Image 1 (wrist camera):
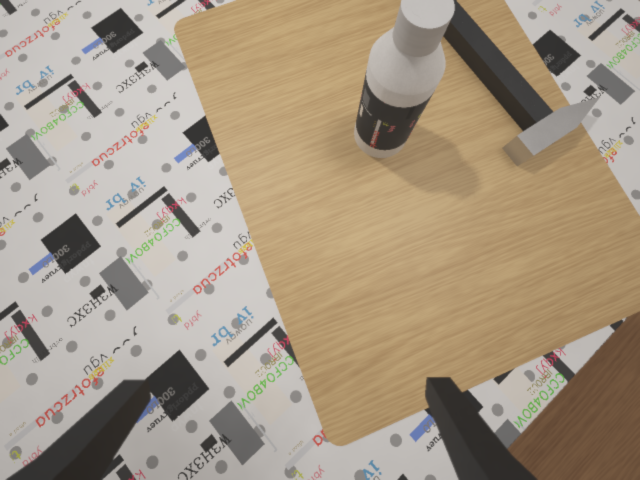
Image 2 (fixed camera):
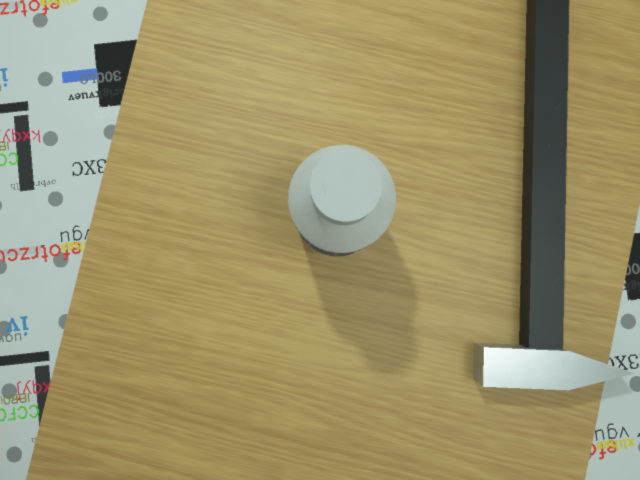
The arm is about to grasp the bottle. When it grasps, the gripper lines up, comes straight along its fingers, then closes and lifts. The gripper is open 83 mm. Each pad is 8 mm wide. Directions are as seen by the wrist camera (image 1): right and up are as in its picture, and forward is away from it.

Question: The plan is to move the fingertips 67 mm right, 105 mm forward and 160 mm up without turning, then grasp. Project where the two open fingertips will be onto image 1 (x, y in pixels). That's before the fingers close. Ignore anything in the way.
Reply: (344, 62) and (472, 61)

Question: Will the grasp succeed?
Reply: Yes

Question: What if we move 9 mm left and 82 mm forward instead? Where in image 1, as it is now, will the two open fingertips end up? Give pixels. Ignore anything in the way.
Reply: (215, 317) and (360, 316)

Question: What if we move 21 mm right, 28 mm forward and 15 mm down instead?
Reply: (242, 392) and (452, 390)

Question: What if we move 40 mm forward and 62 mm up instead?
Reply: (202, 200) and (392, 198)

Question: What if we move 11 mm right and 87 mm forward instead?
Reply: (251, 315) and (391, 314)

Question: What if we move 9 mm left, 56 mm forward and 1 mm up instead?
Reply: (196, 329) and (365, 328)

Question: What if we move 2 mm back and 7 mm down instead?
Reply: (146, 414) and (427, 412)

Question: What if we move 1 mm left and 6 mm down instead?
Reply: (148, 409) and (423, 407)

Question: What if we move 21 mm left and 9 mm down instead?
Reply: (81, 418) and (357, 416)
